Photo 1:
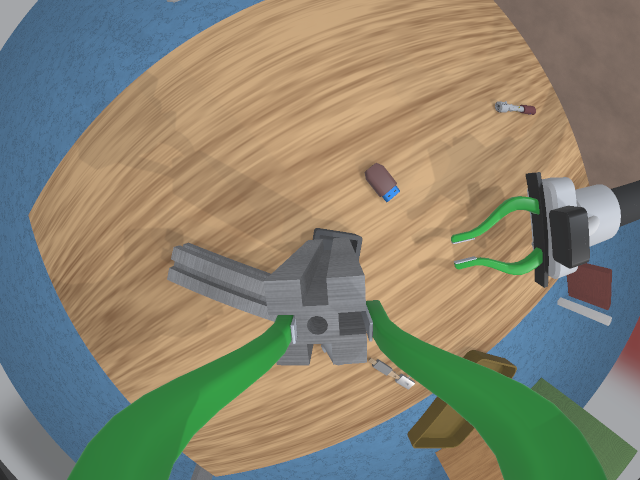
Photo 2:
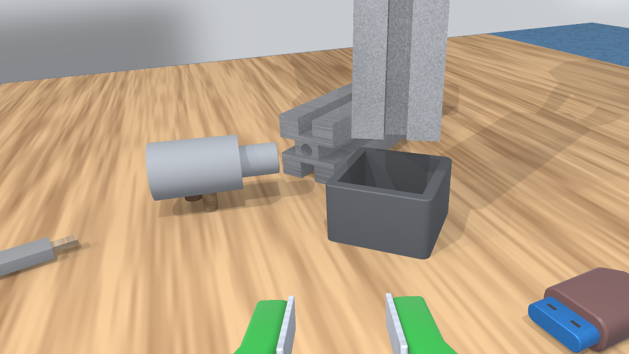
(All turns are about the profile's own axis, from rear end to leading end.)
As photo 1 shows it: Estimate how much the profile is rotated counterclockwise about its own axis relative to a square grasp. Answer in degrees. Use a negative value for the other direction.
2
